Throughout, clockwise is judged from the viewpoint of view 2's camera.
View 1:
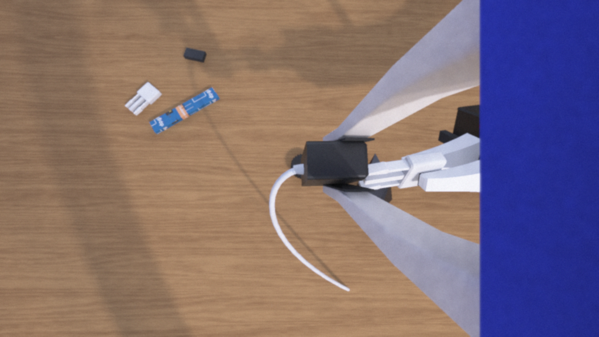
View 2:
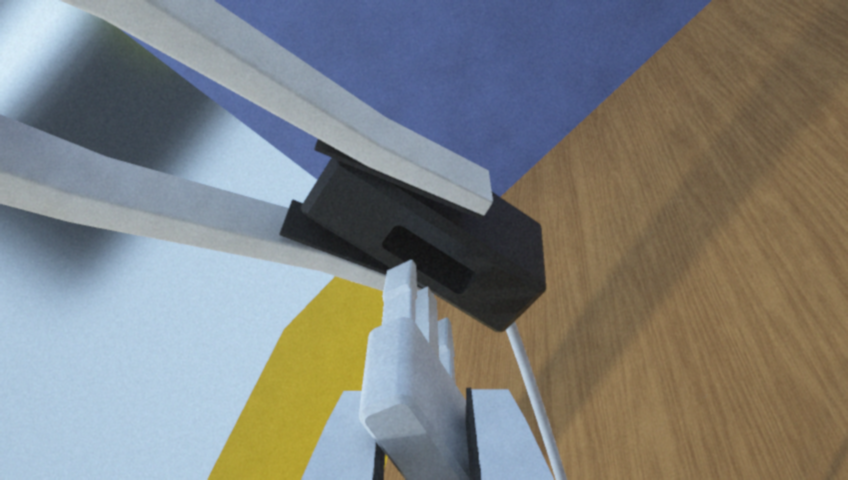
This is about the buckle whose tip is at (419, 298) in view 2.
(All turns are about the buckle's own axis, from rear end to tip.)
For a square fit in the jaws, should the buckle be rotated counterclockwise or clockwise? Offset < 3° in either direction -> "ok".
Clockwise
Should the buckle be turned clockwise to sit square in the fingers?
Yes
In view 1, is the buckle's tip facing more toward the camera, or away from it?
Toward
